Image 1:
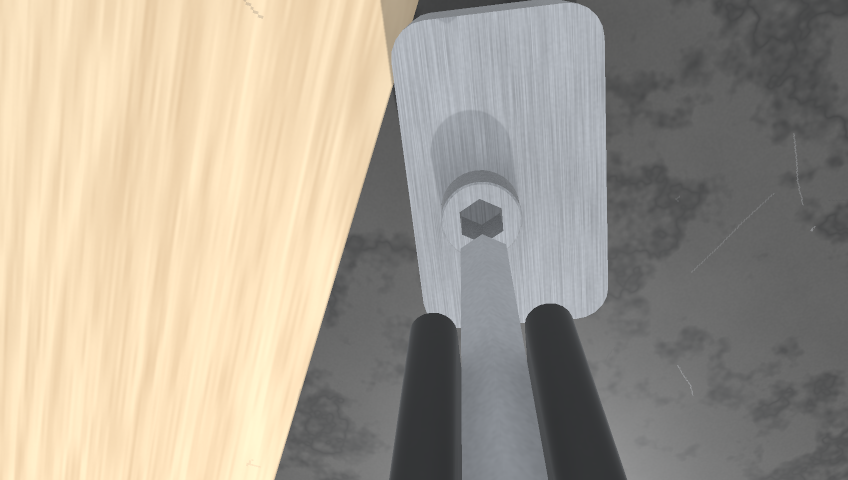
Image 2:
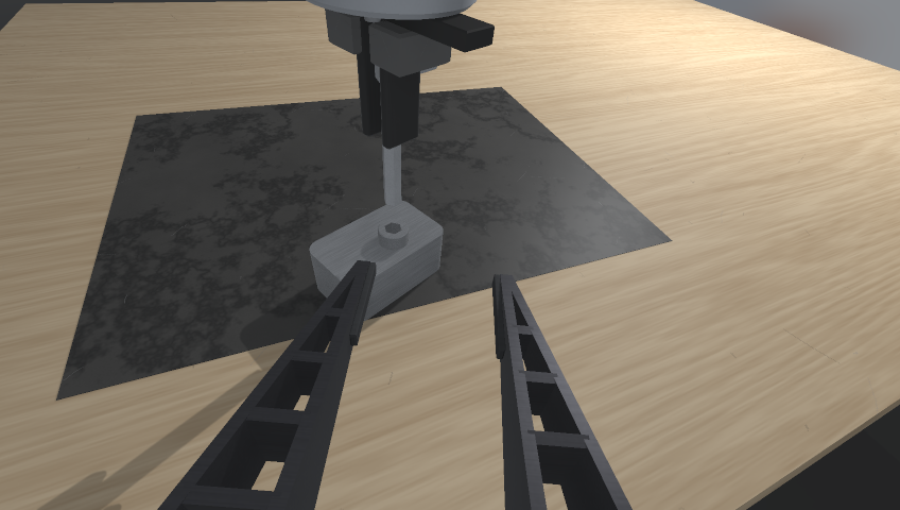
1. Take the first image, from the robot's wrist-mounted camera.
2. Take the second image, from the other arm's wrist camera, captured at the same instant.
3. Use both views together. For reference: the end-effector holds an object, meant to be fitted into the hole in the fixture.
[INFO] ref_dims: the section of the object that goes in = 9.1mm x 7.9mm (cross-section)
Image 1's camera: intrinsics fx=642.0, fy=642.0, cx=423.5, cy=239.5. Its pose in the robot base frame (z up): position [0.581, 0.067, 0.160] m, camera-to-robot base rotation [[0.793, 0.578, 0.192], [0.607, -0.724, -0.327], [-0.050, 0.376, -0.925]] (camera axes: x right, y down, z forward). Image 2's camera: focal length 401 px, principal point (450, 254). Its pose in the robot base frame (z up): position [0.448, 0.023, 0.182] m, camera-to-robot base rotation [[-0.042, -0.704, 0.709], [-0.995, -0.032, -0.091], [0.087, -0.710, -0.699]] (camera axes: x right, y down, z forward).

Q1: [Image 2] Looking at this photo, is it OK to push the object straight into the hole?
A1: Yes. It's lined up and straight, so guide it straight in.

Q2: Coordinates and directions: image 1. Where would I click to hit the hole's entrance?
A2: (481, 221)

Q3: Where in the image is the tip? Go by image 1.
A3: (484, 257)

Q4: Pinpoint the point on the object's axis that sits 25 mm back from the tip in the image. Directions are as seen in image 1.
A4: (490, 328)

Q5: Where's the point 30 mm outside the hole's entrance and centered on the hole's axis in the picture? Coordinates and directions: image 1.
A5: (487, 288)

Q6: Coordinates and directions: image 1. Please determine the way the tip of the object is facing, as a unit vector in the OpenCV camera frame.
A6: [0.05, -0.37, 0.93]

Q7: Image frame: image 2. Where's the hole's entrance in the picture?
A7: (393, 228)

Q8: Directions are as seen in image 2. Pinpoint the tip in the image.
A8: (392, 201)

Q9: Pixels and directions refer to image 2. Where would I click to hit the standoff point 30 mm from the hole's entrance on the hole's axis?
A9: (392, 181)

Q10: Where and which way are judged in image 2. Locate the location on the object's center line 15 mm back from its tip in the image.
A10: (392, 176)

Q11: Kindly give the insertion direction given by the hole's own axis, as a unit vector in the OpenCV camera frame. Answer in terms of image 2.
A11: [-0.09, 0.71, 0.70]

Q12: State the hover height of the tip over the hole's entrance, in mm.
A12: 17.8 mm

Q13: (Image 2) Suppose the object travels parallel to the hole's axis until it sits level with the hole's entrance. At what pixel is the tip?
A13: (393, 228)

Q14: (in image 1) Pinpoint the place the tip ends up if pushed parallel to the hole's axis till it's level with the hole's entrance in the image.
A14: (481, 221)

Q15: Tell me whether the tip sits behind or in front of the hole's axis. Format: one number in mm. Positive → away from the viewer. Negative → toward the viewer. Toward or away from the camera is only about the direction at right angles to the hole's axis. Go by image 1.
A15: 0.0
